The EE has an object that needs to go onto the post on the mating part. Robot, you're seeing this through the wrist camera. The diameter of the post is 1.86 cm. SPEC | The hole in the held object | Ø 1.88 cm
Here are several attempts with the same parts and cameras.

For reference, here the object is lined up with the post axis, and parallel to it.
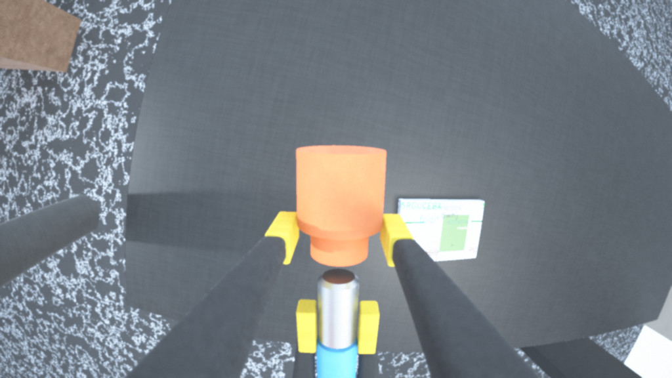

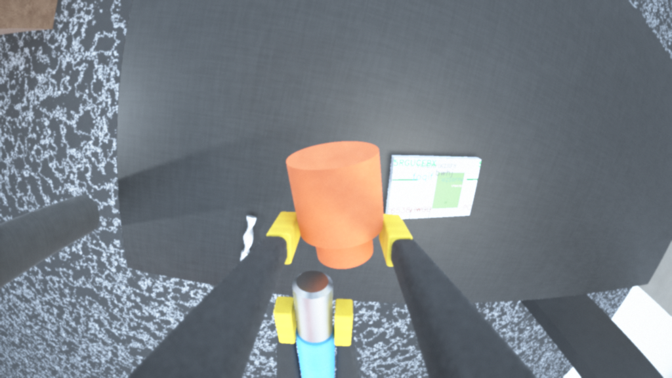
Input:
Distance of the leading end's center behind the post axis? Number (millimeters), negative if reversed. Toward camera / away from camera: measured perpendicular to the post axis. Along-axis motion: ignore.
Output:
+4.5
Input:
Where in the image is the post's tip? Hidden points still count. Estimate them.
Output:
[312, 281]
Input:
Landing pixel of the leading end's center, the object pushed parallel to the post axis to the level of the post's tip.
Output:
[344, 274]
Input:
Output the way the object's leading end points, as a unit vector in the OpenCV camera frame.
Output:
[0.12, 0.91, 0.40]

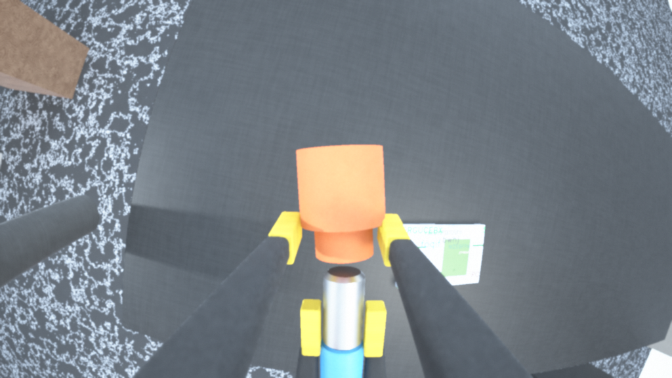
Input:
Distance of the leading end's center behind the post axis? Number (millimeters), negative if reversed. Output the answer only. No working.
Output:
-2.3
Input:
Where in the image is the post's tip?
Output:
[344, 271]
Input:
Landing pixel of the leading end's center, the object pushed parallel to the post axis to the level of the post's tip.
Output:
[344, 273]
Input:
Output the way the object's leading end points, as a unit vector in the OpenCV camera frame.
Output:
[0.05, 0.99, 0.09]

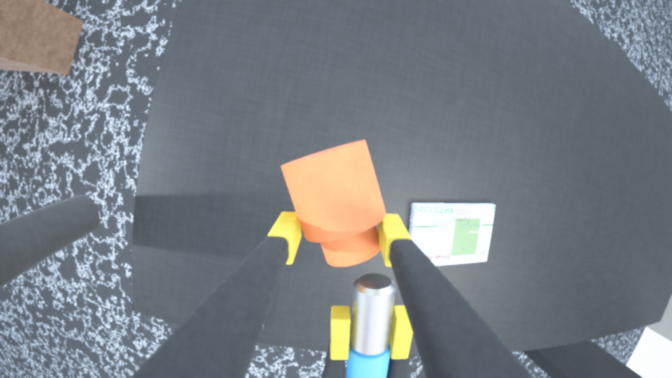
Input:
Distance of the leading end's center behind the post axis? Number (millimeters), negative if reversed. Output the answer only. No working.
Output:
+2.2
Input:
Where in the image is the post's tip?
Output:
[375, 281]
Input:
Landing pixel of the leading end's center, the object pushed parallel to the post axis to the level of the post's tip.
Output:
[353, 277]
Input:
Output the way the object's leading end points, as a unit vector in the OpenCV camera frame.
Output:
[0.29, 0.94, 0.18]

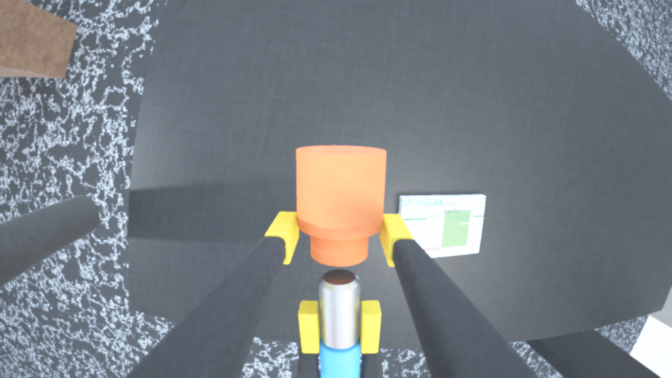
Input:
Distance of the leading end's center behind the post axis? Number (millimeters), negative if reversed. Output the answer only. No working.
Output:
-0.1
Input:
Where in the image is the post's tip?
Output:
[339, 276]
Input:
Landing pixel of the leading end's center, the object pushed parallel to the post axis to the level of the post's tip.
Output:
[339, 276]
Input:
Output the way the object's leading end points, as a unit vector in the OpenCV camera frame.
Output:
[-0.02, 0.97, 0.24]

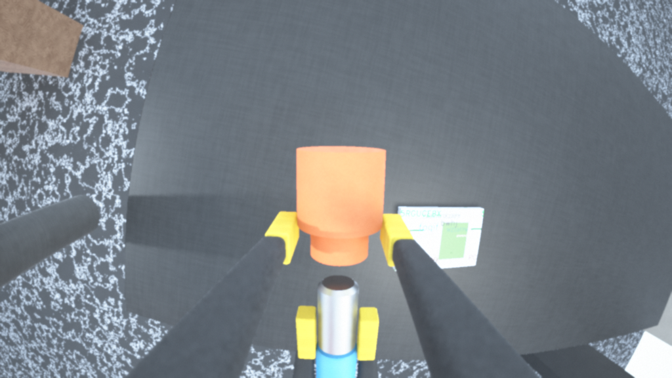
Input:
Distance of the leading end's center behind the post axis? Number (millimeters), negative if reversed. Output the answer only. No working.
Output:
0.0
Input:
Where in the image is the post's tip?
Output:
[338, 282]
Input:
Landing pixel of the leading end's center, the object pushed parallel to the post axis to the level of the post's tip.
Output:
[338, 282]
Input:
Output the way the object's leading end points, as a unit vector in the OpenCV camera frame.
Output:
[-0.02, 0.98, 0.21]

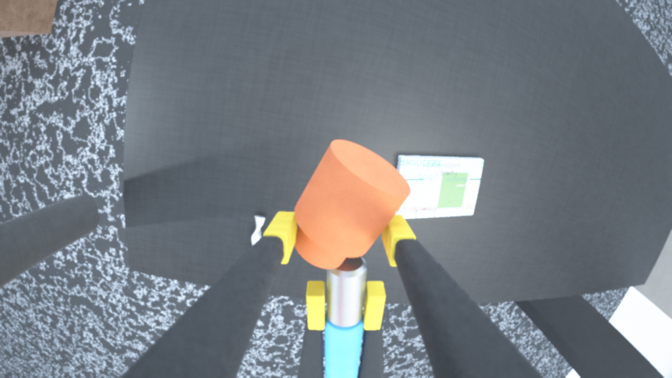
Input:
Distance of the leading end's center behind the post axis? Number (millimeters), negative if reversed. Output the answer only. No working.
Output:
-1.2
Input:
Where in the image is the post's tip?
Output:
[347, 261]
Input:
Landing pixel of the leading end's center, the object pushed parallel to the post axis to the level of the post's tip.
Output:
[318, 262]
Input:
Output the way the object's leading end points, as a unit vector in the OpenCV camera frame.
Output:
[-0.48, 0.76, 0.43]

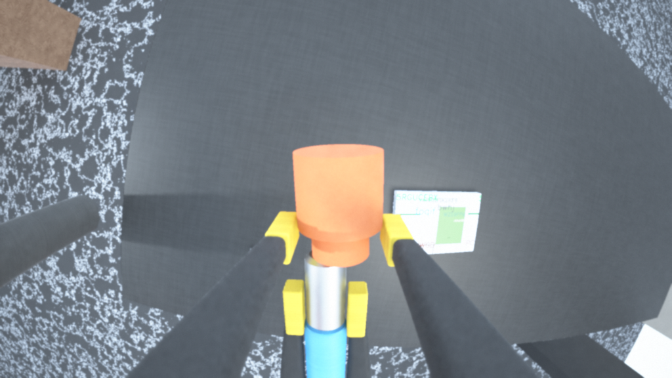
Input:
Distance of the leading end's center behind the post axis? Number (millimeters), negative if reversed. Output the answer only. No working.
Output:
-1.2
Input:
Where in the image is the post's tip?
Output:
[325, 253]
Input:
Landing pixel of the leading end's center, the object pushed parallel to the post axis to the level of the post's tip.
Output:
[340, 255]
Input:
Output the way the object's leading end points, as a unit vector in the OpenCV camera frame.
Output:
[0.02, 0.96, 0.29]
